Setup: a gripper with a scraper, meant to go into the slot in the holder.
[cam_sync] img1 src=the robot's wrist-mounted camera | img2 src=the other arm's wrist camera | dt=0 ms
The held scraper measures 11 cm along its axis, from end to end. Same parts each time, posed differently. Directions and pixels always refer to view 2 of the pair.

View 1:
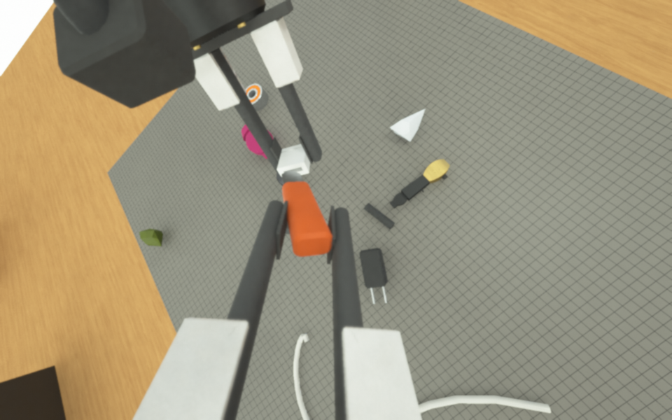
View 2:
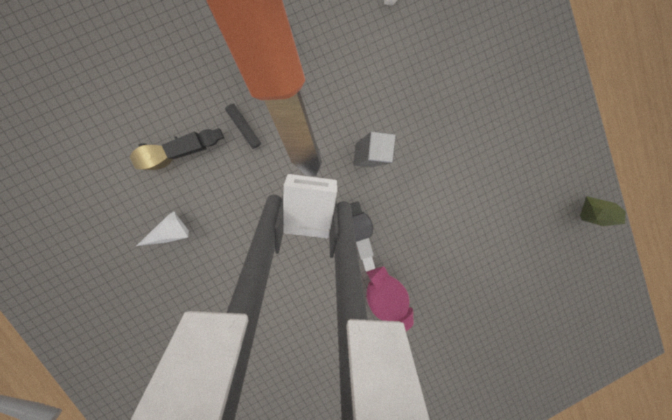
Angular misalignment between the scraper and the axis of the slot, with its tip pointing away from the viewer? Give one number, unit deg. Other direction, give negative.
13
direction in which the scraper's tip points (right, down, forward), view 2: [0.23, 0.65, 0.72]

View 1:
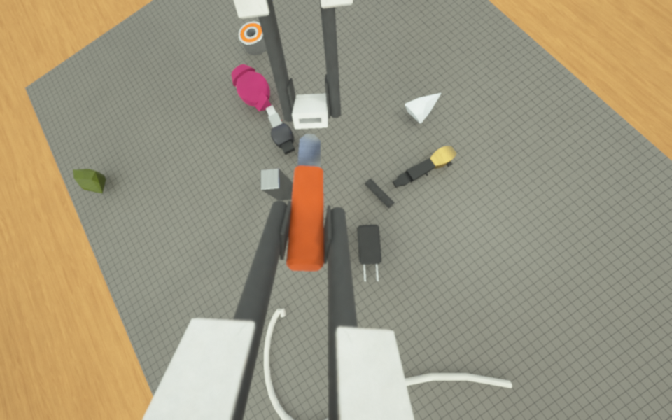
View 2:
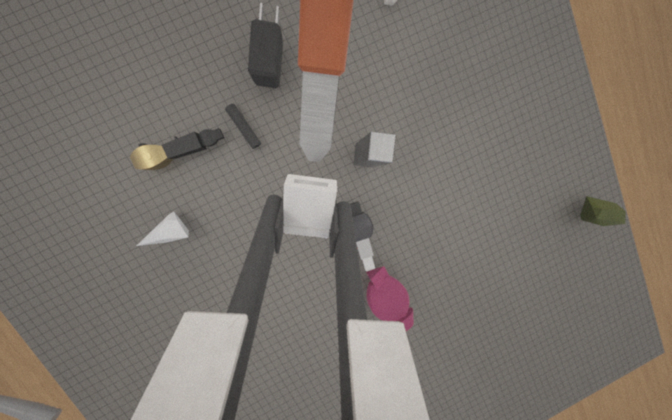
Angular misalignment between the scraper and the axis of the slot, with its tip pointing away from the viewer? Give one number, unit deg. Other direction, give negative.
-5
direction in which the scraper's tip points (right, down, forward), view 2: [-0.11, 0.86, 0.49]
